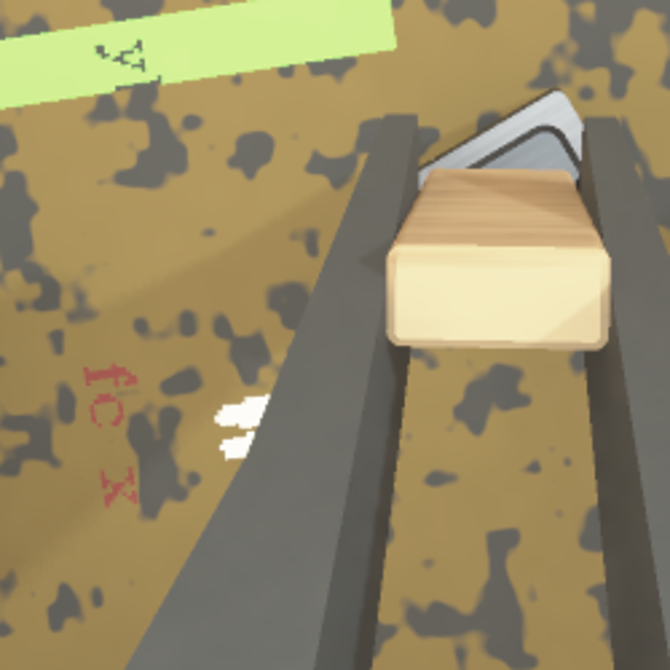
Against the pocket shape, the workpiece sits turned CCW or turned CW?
CW
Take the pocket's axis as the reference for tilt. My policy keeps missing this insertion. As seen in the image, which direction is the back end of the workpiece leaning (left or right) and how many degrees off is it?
Right, 2 degrees
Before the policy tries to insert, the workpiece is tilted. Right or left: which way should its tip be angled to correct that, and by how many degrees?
Right, 2 degrees
